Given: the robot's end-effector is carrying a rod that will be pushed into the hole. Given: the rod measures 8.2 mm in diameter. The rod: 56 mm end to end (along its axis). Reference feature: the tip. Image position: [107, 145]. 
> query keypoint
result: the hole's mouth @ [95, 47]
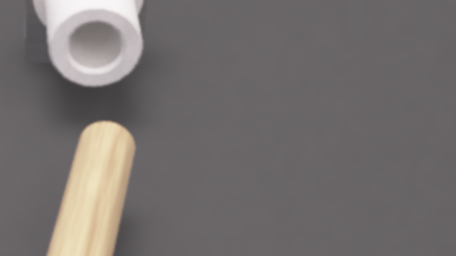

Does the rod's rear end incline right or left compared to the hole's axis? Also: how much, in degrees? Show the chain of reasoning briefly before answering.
Tip at [107, 145]
20 mm back along its center line: [88, 221]
If it were straight, that would be at [117, 225]
The difference has a component of 28.7 px left
At about 7.41 px/mm, that's 28.7 / 7.41 = 3.9 mm
Its rear end leans asin(3.9 / 20) = 11° that way, so its tip points right
Answer: left, 11°

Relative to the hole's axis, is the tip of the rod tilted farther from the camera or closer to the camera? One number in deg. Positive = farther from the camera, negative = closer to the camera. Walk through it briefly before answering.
Tip at [107, 145]
20 mm back along its center line: [88, 221]
If it were straight, that would be at [117, 225]
The difference has a component of 4.8 px closer to the camera
At about 6.04 px/mm, that's 4.8 / 6.04 = 0.8 mm
Its rear end leans asin(0.8 / 20) = 2° that way, so its tip points farther from the camera
Answer: 2

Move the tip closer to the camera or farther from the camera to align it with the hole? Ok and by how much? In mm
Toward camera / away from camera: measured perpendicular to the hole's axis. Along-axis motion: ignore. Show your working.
Tip at [107, 145], hole at [95, 47]
Gap along the axis ≈ 23.9 mm
Pushed straight in, it lands at [96, 66]
Its miss has a component of 19.2 px farther from the camera
Scale that way ≈ 5.36 px/mm
Offset = 19.2 / 5.36 = 3.6 mm
Answer: closer, 3.6 mm
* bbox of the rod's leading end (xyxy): [79, 121, 134, 169]
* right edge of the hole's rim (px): [122, 43]
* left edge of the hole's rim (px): [68, 50]
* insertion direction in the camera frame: [0.08, -0.45, 0.89]
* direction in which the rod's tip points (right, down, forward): [0.27, -0.44, 0.86]
